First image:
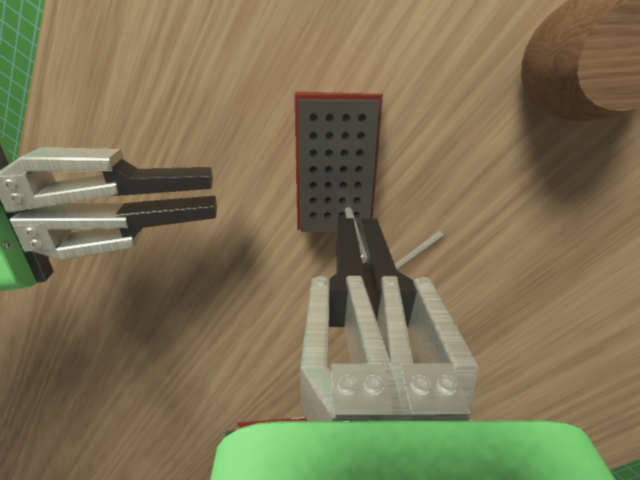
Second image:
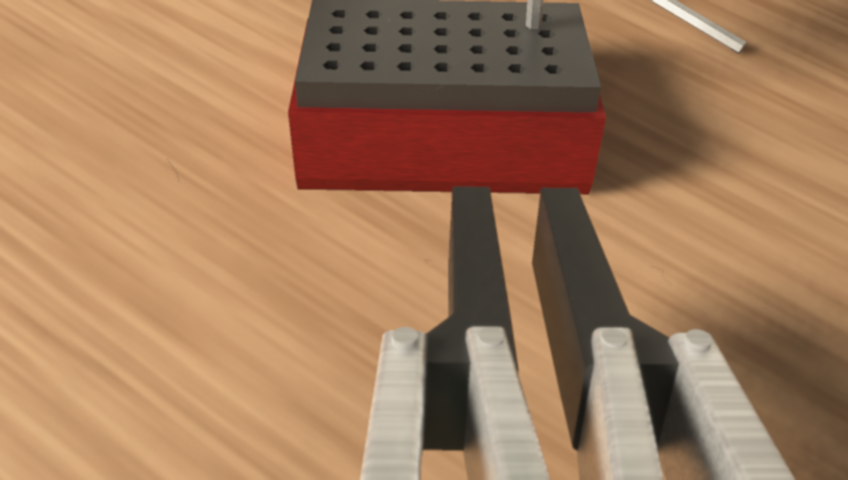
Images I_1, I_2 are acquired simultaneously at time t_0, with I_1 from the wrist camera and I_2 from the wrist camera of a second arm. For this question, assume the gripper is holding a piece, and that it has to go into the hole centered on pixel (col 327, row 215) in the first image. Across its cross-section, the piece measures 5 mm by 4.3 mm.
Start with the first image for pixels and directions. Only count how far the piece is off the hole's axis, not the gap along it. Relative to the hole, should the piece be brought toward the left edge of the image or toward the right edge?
It should be brought toward the left edge.
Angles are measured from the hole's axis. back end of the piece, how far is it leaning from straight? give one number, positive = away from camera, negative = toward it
-3°
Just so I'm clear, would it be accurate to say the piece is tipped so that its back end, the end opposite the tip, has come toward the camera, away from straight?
Yes
